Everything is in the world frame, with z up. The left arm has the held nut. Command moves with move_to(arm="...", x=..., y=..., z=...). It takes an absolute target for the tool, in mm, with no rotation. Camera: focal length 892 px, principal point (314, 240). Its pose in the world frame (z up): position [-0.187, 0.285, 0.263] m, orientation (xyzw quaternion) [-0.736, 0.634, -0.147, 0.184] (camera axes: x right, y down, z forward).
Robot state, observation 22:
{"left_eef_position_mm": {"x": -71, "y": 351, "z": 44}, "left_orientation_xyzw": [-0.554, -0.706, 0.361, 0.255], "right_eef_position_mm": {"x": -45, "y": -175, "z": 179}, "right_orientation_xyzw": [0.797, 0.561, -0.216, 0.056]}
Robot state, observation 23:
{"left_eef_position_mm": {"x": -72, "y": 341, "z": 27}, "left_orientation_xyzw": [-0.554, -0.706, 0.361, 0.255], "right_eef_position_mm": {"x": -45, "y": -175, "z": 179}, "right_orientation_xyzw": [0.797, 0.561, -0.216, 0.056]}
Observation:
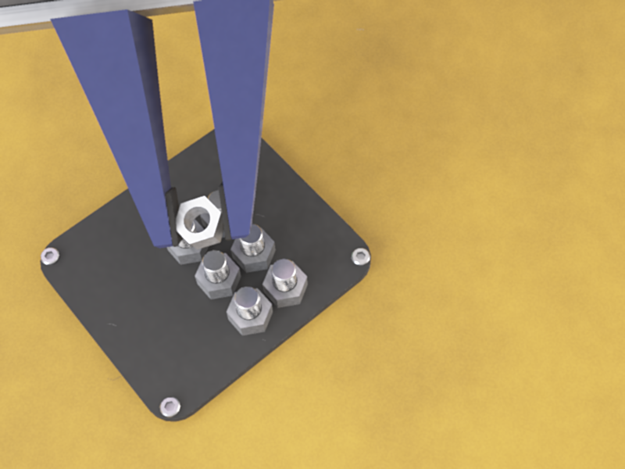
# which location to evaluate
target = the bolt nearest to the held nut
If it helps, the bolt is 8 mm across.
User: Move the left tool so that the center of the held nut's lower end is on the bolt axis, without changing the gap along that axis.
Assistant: move_to(arm="left", x=-72, y=341, z=27)

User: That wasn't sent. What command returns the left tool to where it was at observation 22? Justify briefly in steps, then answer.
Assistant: Now at {"x": -72, "y": 341, "z": 27}
Move by {"x": 1, "y": 10, "z": 17}
x: -72 + 1 = -71
y: 341 + 10 = 351
z: 27 + 17 = 44
Answer: move_to(arm="left", x=-71, y=351, z=44)

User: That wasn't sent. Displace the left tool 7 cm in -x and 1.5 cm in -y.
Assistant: move_to(arm="left", x=-142, y=326, z=27)
